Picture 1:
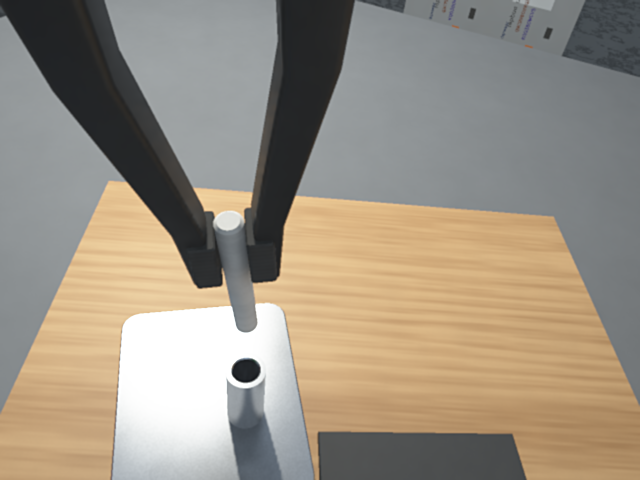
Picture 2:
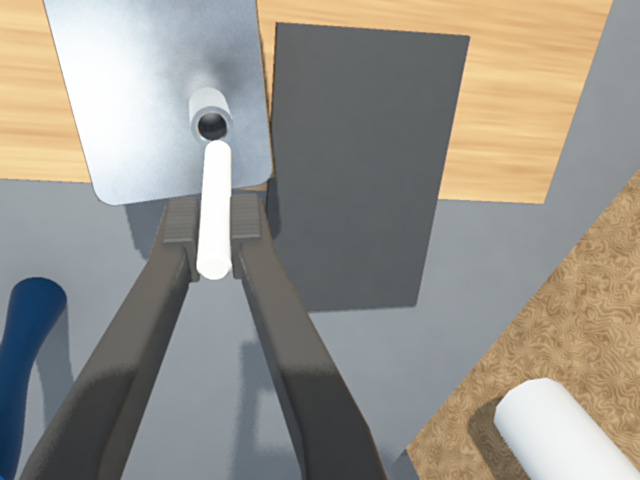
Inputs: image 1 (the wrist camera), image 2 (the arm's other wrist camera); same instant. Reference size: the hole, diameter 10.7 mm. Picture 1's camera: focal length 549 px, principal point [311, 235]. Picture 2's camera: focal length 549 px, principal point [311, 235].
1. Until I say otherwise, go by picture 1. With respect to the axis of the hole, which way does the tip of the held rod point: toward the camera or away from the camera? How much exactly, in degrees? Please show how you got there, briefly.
If it were straight, the held rod would be seen about 37° from end-on
It's seen about 28° from end-on
Its back end leans 37 - 28 = 9° toward the camera, so its tip points away from the camera
Answer: away, 9°

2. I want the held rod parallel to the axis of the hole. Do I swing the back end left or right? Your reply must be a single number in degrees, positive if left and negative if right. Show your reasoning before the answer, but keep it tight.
Tip at [246, 324]
50 mm back along its center line: [231, 240]
If it were straight, that would be at [248, 217]
The difference has a component of 15.8 px left
At about 3.58 px/mm, that's 15.8 / 3.58 = 4.4 mm
Its back end leans asin(4.4 / 50) = 5° that way, so its tip points right
Answer: -5
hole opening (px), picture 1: [245, 369]
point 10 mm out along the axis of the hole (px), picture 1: [246, 355]
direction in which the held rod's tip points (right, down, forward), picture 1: [-0.01, 0.59, 0.81]
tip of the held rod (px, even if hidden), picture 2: [218, 151]
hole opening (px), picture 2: [212, 127]
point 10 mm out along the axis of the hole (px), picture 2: [214, 134]
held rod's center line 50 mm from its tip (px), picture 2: [214, 246]
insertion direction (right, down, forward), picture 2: [-0.22, -0.45, 0.87]
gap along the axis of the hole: 28.8 mm
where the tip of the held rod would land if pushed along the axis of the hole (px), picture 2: [212, 126]
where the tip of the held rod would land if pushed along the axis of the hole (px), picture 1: [246, 369]

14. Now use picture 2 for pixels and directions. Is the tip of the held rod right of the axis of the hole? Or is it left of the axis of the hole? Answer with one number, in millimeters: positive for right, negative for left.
0.2

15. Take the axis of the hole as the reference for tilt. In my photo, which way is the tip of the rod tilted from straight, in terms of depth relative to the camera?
Toward the camera

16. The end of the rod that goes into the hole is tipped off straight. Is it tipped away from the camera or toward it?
toward
